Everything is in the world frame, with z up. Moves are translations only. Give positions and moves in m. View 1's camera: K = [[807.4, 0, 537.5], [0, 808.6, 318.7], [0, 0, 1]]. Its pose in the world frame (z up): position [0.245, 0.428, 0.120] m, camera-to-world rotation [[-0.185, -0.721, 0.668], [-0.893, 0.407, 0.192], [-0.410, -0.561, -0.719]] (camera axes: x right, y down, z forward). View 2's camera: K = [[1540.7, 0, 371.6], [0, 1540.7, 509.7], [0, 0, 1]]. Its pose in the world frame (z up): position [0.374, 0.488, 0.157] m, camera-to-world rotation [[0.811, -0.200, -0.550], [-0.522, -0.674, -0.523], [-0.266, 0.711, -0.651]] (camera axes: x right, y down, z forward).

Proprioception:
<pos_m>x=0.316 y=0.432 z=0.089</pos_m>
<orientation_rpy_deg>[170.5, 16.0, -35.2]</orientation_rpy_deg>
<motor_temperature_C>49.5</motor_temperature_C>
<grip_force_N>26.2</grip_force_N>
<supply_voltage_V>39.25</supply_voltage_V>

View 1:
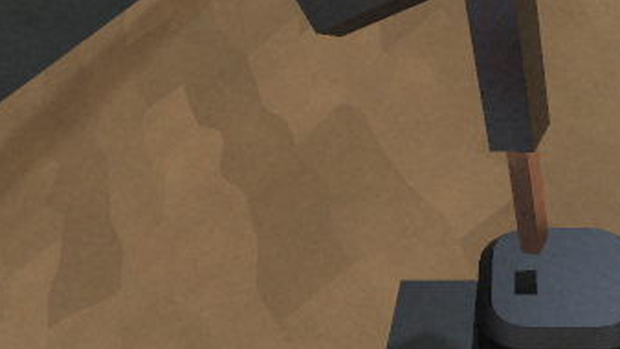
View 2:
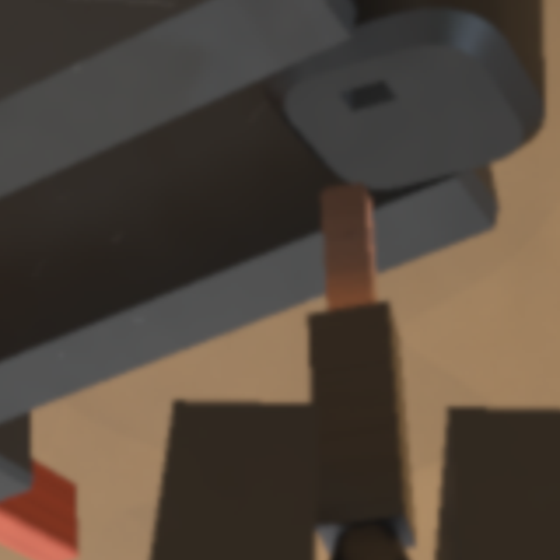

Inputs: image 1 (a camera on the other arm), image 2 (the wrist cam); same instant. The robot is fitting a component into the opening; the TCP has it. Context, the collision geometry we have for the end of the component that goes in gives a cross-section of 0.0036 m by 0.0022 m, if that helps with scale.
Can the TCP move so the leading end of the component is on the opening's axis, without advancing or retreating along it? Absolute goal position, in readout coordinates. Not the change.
x=0.318 y=0.433 z=0.089
